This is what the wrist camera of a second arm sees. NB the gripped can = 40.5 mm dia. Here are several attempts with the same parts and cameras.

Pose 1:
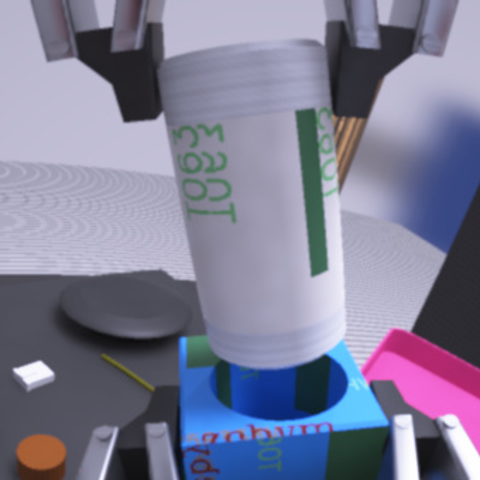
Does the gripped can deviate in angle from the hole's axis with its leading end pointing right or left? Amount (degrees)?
7 deg right

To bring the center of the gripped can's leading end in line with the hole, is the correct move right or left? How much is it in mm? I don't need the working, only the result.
0.7 mm right

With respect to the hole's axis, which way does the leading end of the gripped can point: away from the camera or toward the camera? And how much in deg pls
0 deg

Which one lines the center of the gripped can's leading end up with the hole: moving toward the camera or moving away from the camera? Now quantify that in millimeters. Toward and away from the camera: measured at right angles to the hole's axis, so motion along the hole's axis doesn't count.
2.5 mm toward

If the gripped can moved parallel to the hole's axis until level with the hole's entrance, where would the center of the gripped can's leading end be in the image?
(276,372)

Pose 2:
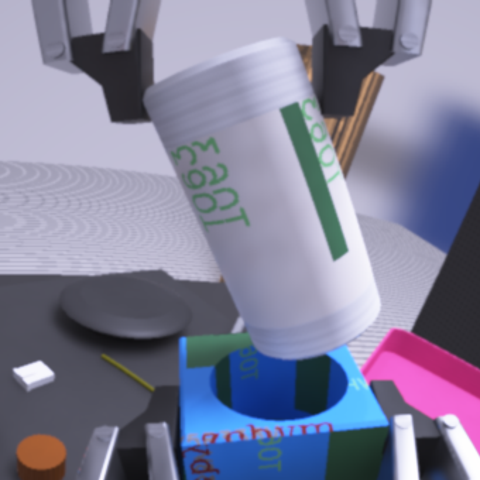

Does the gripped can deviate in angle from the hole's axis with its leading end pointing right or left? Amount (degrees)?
20 deg right

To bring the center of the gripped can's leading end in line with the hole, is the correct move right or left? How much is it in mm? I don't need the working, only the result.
10.8 mm left

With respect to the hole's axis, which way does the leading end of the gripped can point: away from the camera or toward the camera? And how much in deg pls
2 deg away

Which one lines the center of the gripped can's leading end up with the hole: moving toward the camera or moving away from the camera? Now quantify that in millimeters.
8.5 mm toward

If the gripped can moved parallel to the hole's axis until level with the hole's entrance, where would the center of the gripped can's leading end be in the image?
(314,364)

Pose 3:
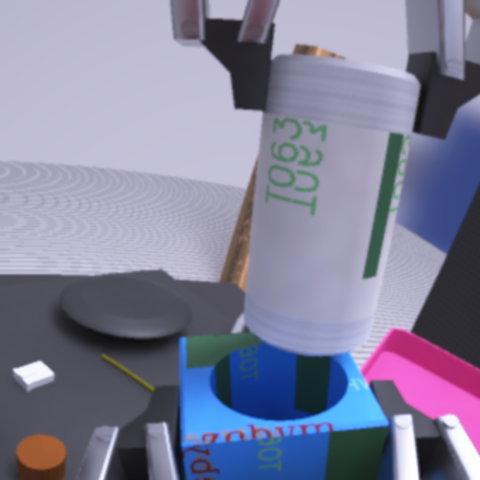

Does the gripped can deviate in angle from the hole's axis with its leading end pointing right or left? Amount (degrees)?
5 deg left

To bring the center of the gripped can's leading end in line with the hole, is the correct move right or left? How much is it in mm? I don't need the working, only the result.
8.0 mm left

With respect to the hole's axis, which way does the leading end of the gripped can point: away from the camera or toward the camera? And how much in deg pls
1 deg toward

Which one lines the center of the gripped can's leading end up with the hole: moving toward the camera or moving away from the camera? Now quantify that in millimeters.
14.3 mm toward

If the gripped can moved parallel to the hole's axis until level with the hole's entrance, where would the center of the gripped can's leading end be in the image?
(305,354)

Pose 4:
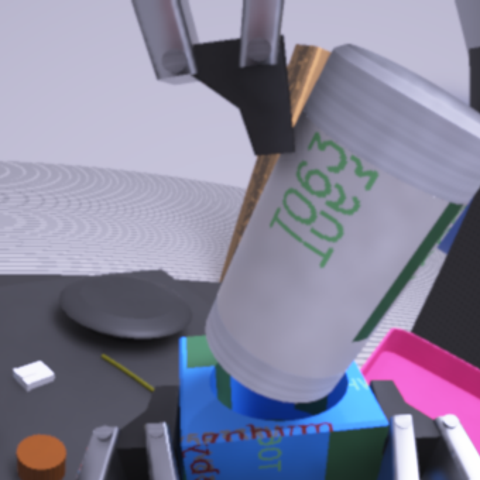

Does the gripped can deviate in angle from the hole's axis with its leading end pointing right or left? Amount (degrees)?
22 deg left

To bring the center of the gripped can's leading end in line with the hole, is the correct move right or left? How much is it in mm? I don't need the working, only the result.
2.1 mm right

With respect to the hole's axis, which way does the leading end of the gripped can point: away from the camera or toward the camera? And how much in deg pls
12 deg away

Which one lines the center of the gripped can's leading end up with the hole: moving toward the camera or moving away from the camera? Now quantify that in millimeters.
6.1 mm away

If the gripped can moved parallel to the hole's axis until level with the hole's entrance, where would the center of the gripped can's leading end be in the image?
(271,388)

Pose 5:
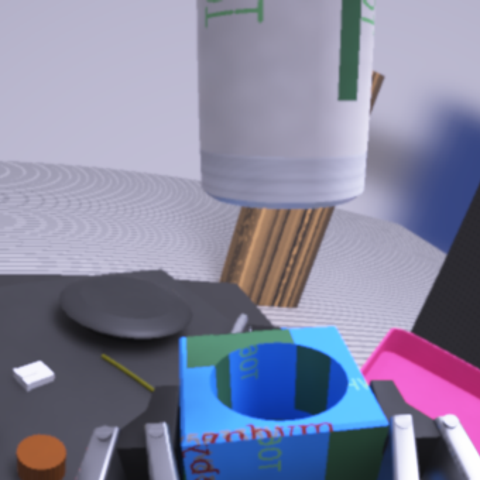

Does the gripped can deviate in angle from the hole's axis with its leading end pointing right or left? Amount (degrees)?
0 deg

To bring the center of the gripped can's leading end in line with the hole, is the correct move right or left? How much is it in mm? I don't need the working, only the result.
0.0 mm

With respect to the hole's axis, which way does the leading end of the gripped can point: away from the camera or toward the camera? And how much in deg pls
0 deg

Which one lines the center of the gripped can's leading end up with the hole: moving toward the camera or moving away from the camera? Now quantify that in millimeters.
0.0 mm

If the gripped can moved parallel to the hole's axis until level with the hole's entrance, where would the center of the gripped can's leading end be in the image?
(279,377)

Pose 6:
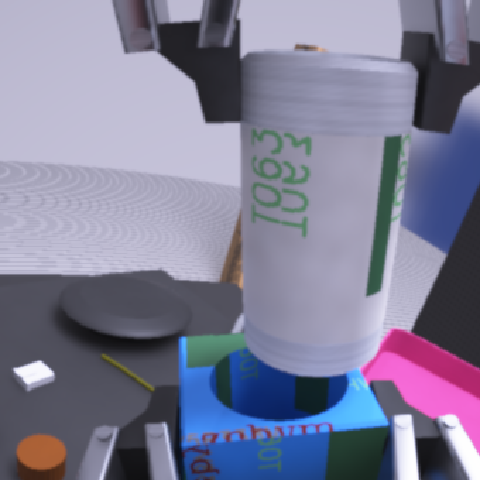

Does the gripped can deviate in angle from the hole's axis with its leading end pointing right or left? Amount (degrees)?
1 deg left

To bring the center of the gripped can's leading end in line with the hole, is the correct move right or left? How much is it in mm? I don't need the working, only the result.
9.5 mm left

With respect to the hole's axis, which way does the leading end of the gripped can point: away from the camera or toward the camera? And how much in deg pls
5 deg away

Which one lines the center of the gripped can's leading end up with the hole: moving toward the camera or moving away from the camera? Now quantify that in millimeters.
3.9 mm toward

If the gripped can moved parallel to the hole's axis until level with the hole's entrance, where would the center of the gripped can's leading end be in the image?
(309,371)

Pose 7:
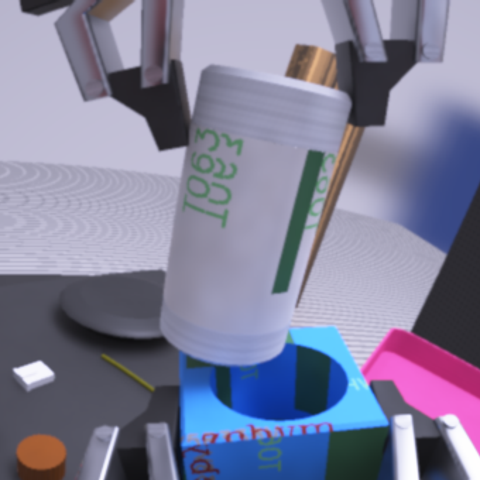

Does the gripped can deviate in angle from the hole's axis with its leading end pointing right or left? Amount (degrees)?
12 deg left

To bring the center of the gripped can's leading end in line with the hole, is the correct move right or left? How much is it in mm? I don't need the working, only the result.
17.7 mm right

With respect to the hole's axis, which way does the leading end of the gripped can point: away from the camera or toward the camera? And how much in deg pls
0 deg

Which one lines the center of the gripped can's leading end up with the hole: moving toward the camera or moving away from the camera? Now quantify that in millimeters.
14.6 mm toward

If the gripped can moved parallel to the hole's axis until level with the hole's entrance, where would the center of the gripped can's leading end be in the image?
(222,354)

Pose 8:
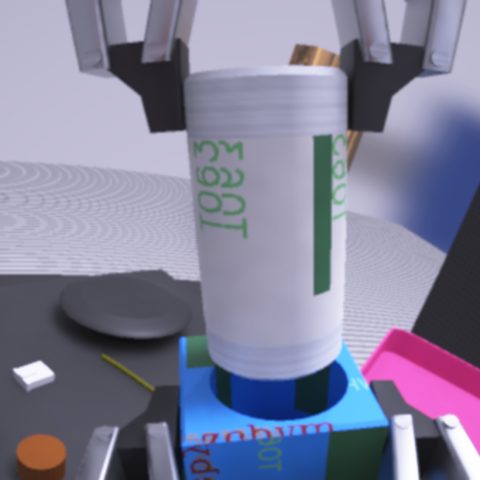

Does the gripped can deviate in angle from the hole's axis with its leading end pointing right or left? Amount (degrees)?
2 deg right

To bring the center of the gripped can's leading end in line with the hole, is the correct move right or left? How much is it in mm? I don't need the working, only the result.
1.4 mm right

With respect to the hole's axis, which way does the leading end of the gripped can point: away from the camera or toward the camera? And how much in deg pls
1 deg toward

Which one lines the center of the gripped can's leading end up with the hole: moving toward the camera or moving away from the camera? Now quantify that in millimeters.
4.9 mm toward

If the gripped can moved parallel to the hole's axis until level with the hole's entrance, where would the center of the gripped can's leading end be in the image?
(274,368)
